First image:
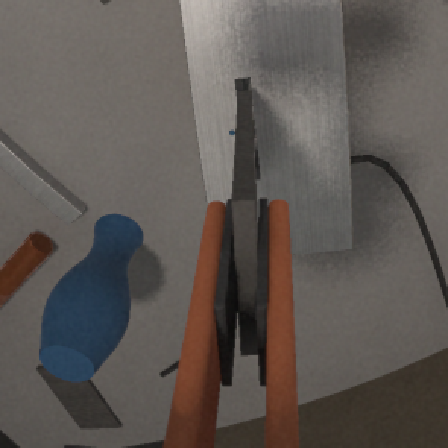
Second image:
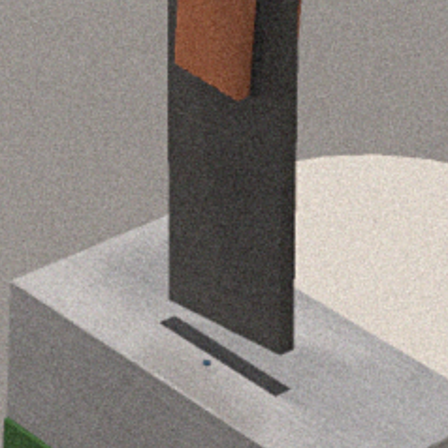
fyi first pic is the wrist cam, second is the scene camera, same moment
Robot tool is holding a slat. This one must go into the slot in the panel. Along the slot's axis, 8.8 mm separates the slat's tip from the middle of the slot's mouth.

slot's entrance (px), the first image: (248, 131)
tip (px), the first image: (247, 146)
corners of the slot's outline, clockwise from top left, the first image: (234, 78), (250, 77), (260, 179), (246, 180)
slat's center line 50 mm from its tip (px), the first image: (247, 215)
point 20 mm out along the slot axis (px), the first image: (246, 159)
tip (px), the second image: (230, 324)
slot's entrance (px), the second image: (223, 355)
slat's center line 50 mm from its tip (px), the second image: (231, 117)
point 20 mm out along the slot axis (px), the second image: (229, 280)
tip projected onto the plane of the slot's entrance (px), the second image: (227, 357)
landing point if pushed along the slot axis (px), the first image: (248, 134)

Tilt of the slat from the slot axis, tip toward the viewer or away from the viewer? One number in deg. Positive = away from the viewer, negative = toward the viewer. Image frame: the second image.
-7

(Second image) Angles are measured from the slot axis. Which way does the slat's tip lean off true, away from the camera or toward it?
Toward

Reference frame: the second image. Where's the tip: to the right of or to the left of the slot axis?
right

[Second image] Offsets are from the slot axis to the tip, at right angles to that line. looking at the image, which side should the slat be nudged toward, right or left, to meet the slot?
left

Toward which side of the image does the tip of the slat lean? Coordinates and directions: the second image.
Right

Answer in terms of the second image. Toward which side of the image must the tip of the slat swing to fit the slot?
Left

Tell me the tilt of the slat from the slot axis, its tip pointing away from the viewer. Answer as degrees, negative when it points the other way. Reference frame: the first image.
8

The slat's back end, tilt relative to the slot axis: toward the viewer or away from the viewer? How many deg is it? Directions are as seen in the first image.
toward, 8°
